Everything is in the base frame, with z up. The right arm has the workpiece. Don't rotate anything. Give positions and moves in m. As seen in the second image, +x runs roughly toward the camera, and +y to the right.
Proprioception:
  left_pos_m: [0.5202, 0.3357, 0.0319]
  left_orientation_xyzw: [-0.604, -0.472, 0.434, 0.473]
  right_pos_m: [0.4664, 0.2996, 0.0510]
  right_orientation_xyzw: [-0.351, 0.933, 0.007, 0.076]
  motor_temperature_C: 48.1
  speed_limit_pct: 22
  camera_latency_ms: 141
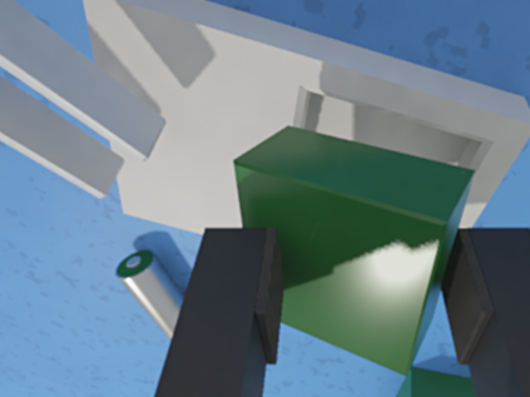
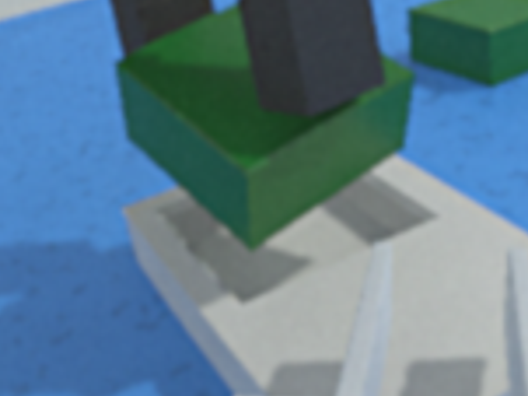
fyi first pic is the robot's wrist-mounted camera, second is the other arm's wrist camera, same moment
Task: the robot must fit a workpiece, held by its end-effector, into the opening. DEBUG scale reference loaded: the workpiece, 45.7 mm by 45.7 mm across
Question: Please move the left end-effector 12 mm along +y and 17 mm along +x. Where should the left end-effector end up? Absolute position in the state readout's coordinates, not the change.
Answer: [0.5372, 0.3477, 0.0319]
